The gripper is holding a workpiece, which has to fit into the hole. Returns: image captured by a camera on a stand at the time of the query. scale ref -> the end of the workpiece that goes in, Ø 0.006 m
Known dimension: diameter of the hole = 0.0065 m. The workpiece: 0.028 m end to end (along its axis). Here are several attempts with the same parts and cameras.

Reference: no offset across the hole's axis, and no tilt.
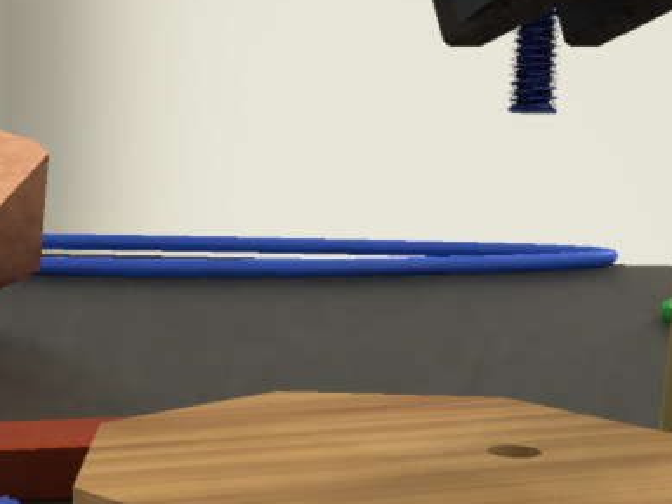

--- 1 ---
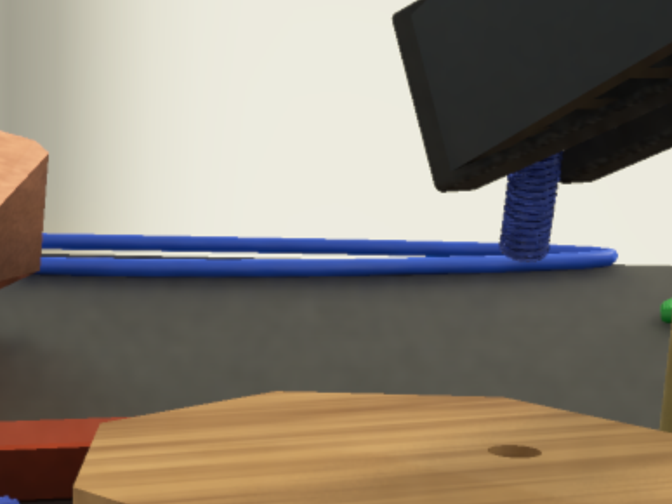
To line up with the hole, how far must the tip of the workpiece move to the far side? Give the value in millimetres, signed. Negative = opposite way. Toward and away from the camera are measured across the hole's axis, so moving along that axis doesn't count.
2.7
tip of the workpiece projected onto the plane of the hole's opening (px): (512, 456)

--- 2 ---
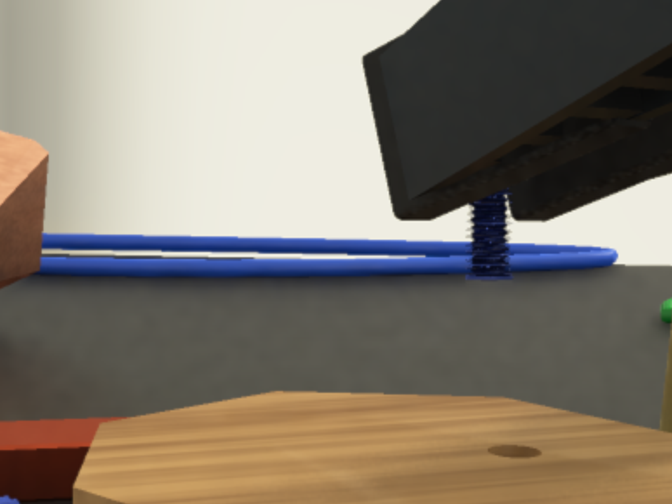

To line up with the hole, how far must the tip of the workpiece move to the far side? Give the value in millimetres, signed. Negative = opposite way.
-4.6
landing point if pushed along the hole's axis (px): (481, 440)

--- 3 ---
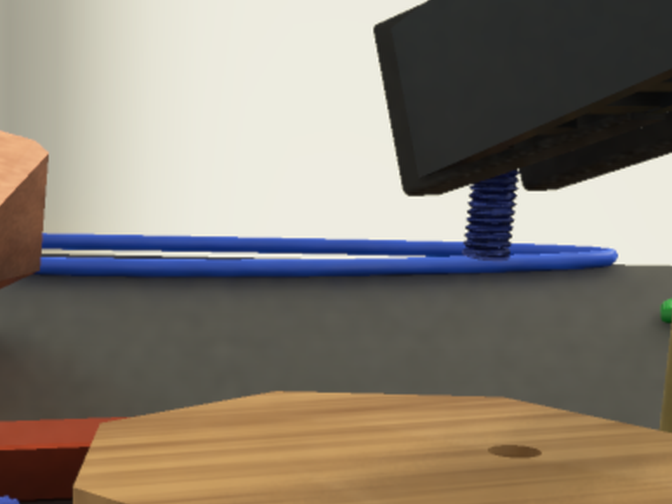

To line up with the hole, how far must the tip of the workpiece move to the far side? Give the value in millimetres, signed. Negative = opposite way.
-3.9
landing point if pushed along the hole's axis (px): (477, 441)

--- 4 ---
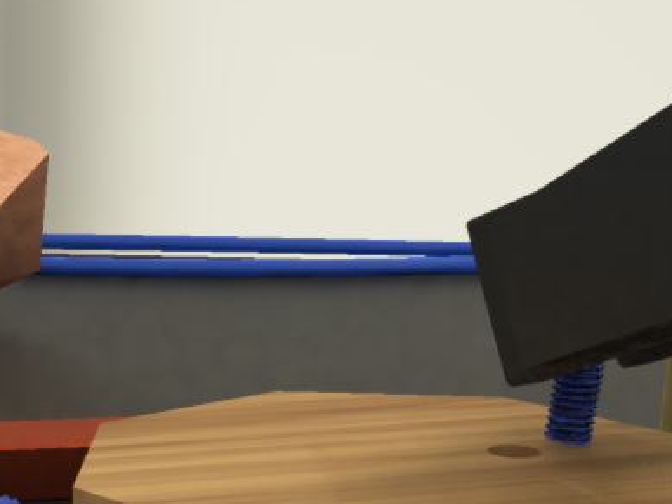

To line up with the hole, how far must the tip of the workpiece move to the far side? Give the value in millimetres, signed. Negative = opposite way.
-3.7
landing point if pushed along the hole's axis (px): (566, 447)
